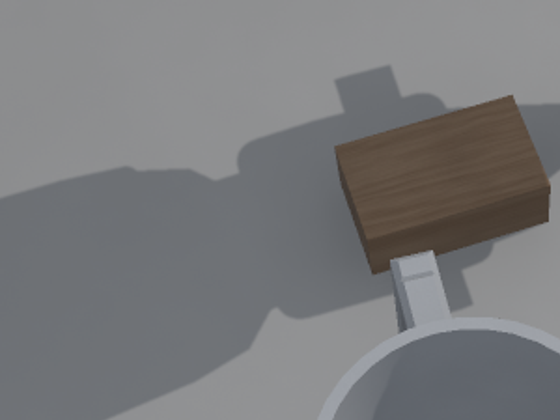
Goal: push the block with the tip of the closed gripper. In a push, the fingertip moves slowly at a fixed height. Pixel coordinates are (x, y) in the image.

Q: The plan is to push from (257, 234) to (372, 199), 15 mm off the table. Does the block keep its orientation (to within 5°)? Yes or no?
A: Yes
